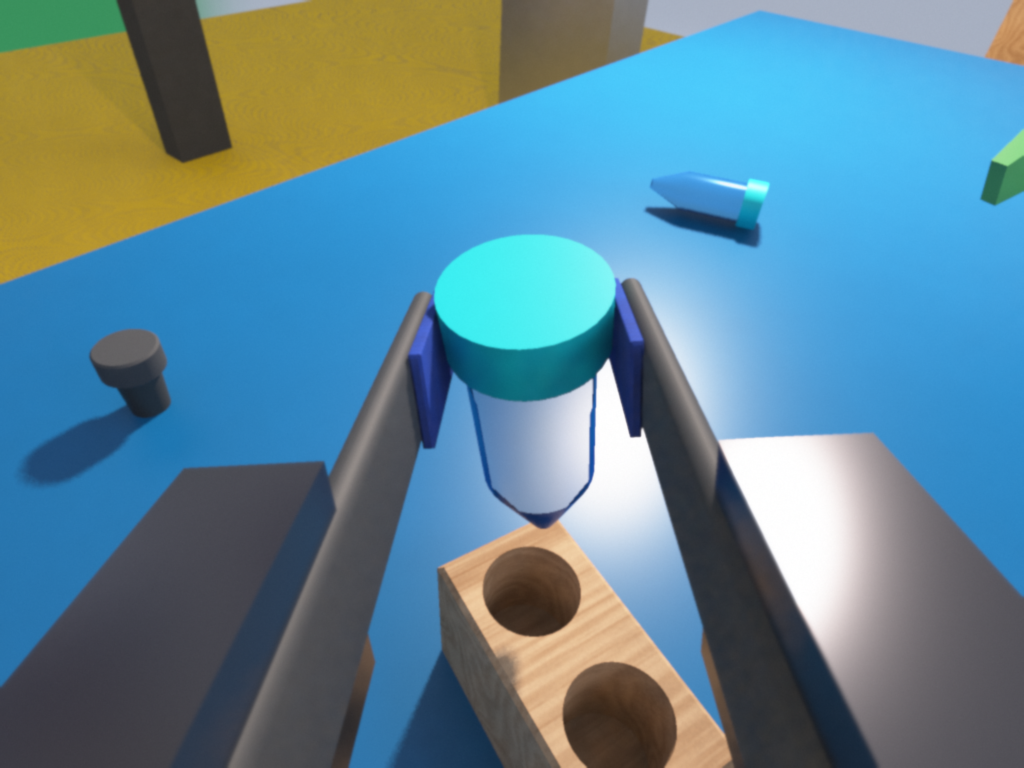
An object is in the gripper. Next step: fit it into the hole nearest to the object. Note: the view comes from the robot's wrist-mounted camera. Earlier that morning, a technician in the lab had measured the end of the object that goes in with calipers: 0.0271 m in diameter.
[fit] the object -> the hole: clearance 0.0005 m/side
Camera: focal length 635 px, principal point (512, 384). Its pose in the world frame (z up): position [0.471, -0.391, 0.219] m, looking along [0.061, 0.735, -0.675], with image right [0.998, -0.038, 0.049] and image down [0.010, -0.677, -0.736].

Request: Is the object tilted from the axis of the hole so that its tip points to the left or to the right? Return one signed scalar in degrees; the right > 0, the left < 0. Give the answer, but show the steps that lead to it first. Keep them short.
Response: Tip at (543, 518)
50 mm back along its center line: (533, 394)
If it were straight, that would be at (562, 381)
The difference has a component of 26.9 px to the left
At about 4.65 px/mm, that's 26.9 / 4.65 = 5.8 mm
Its tail end leans asin(5.8 / 50) = 7° that way, so its tip points to the right
So: +7
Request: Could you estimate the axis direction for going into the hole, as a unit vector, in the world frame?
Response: [0.00, 0.00, -1.00]
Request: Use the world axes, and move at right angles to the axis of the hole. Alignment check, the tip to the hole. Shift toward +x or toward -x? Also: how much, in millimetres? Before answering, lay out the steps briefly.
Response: Move to the right ≈ -0.5 mm, along [0.98, -0.19, 0.00]
Move away from the viewer ≈ -8.5 mm, along [0.19, 0.98, 0.00]
x: -0.5 × 0.98 + -8.5 × 0.19 = -2.1 mm
So: 2.1 mm -x
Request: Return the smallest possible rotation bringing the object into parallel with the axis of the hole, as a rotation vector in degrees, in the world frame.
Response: [-4, 8, 0]
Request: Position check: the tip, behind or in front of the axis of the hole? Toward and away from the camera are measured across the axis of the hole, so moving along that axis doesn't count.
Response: behind
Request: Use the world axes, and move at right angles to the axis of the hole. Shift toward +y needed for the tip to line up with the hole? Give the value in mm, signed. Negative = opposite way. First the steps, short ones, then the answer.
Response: Move to the right ≈ -0.5 mm, along [0.98, -0.19, 0.00]
Move away from the viewer ≈ -8.5 mm, along [0.19, 0.98, 0.00]
y: -0.5 × -0.19 + -8.5 × 0.98 = -8.2 mm
So: -8.2
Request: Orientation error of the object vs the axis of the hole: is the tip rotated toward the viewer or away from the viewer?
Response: away
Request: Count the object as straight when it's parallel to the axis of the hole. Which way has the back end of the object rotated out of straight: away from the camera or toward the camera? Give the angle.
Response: Toward the camera, 5°
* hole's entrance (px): (531, 589)
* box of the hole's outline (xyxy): [482, 546, 581, 636]
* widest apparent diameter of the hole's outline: 99 px
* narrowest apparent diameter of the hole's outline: 89 px
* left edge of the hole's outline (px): (483, 581)
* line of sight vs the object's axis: 31°
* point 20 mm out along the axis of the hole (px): (537, 549)
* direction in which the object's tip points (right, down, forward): [0.08, 0.68, 0.73]
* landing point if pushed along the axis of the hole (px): (537, 563)
